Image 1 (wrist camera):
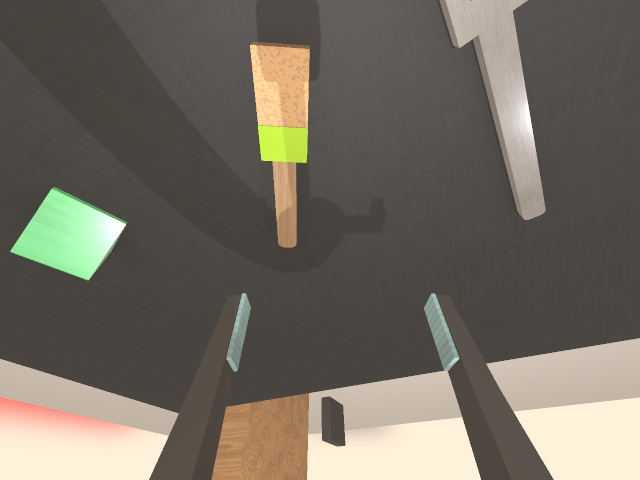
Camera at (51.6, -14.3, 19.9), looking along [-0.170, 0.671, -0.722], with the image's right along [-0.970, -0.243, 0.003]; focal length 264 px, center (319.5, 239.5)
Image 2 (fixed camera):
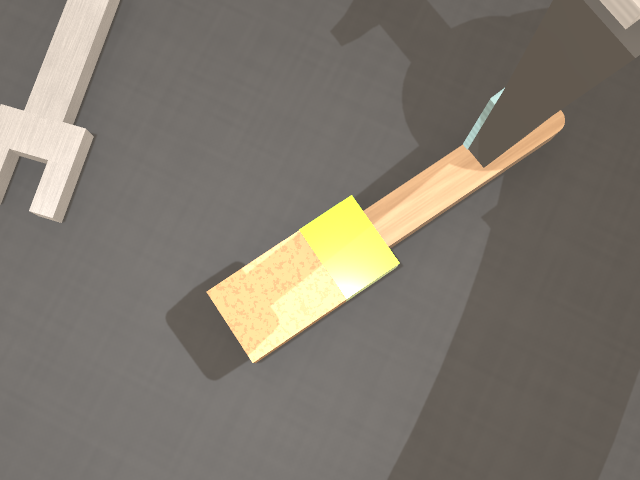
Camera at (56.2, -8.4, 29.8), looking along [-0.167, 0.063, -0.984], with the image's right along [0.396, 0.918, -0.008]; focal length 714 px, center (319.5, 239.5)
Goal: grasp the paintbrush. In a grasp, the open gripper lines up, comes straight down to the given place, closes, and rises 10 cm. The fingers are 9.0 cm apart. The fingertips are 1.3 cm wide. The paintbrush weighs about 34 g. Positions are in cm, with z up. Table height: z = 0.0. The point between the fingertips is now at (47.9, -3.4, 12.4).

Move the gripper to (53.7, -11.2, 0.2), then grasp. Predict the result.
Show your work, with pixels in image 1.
Open fingertips: (198, 42) and (348, 43)
Their height above the table: 0.2 cm
Way in: clear.
The fingers overlap it by 1.0 cm from their tips.
Width at the pads: 3.3 cm
Once gripped, the pads press on it head-on.
Weight: about 34 g
Center of mass: (284, 158), 7.0 cm horizontally from the middle of where it's gripped
The pads can hold that.
Answer: It's held firmly, and lifts cleanly.

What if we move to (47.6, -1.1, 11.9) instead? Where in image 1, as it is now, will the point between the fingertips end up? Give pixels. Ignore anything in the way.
(331, 316)

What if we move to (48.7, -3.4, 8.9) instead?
(321, 248)

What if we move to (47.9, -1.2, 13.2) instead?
(326, 336)

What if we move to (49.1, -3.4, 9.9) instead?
(316, 259)

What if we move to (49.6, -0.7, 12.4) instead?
(295, 322)

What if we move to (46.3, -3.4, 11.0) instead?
(364, 282)

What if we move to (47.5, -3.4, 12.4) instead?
(346, 301)

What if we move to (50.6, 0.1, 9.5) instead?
(280, 286)
